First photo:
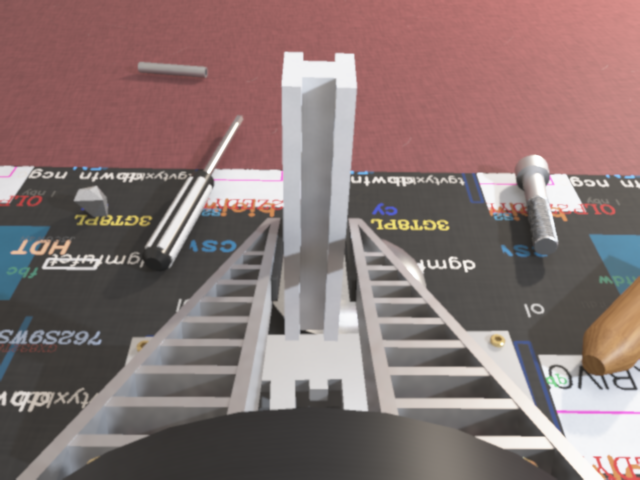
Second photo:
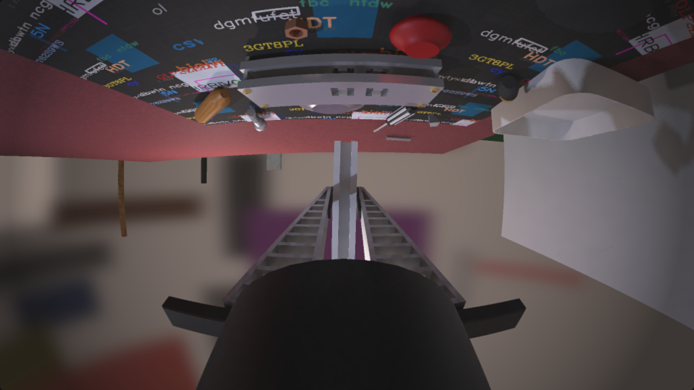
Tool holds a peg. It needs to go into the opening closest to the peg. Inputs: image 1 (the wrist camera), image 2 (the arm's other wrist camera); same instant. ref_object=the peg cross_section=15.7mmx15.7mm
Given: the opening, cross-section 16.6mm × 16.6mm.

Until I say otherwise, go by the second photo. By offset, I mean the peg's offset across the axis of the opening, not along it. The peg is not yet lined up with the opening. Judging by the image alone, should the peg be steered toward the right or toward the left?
Toward the left

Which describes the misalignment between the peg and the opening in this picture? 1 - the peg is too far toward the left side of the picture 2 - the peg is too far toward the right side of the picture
2

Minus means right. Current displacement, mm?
-3 mm

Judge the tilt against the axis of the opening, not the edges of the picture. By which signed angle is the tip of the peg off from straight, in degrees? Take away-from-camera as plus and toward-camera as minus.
+3°

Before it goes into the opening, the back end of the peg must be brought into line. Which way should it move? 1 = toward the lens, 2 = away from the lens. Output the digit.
2
